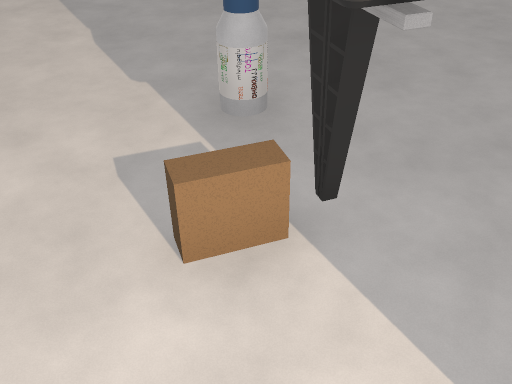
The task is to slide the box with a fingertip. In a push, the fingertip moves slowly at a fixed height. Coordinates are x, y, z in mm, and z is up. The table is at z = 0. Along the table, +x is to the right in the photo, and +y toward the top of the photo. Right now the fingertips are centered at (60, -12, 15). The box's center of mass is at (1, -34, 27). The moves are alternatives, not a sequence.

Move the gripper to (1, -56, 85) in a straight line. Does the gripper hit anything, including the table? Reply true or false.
true

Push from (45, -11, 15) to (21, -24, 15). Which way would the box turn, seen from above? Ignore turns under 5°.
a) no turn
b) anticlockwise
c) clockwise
a
